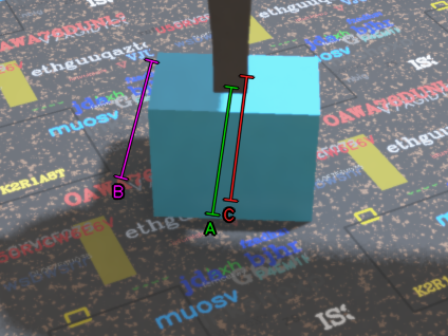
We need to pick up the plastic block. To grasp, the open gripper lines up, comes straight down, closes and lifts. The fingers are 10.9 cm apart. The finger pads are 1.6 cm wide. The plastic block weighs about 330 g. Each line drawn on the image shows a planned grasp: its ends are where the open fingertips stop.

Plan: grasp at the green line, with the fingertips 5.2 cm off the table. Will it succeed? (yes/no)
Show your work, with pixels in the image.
Open fingertips: (212, 214) and (231, 87)
Way in: clear.
The fingers overlap it by 2.5 cm from their tips.
Width at the pads: 5.3 cm
Once gripped, the pads press on it head-on.
Weight: about 330 g
Center of mass: (235, 137), 0.5 cm horizontally from the middle of where it's gripped
The pads can hold that.
Answer: yes
